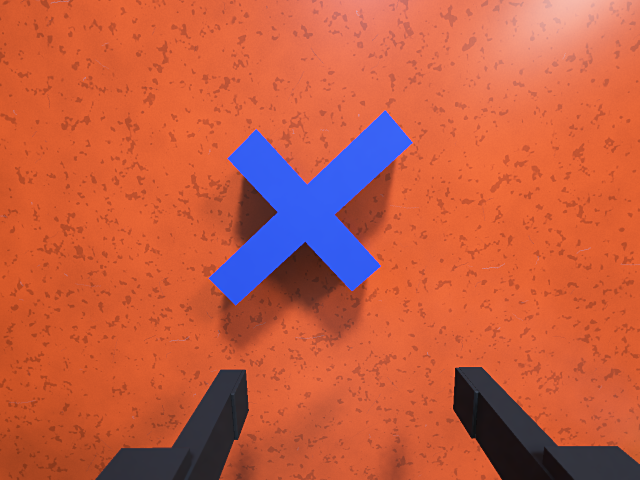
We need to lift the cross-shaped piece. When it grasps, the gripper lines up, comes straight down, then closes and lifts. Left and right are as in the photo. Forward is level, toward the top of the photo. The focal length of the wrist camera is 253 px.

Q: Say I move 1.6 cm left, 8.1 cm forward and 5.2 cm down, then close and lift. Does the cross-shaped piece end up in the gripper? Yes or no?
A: Yes

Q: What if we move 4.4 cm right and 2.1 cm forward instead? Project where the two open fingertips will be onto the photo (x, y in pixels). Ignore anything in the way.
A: (342, 350) and (556, 347)

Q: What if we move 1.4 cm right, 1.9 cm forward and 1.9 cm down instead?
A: (283, 332) and (464, 329)

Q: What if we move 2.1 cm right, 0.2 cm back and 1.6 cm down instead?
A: (296, 372) and (478, 370)
